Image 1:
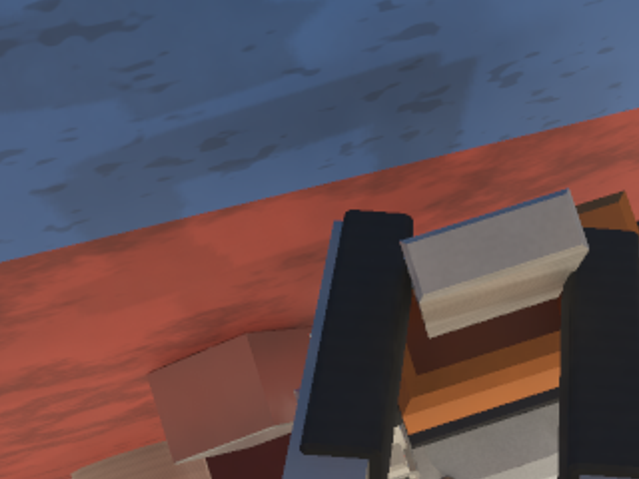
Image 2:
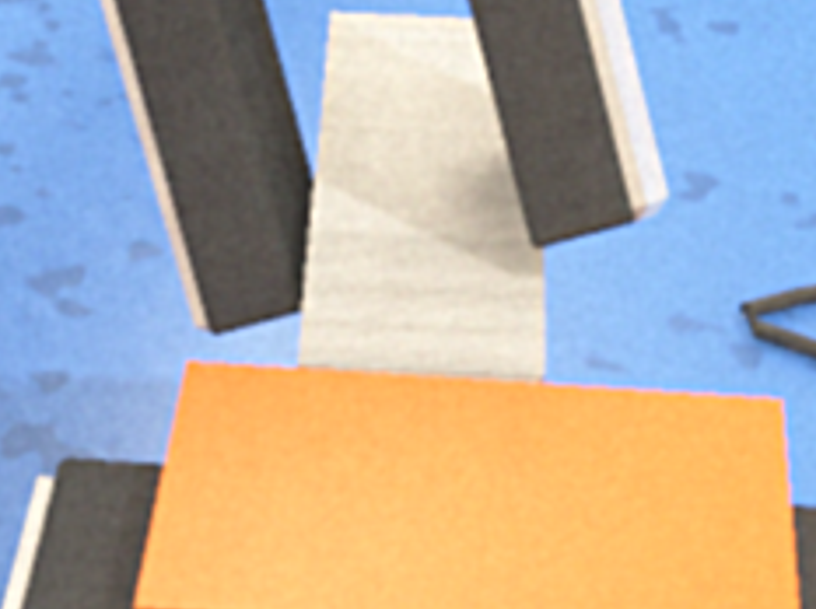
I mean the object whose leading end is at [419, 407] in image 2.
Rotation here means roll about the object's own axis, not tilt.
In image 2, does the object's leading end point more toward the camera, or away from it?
toward
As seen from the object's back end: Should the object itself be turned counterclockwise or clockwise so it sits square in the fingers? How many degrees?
22° clockwise
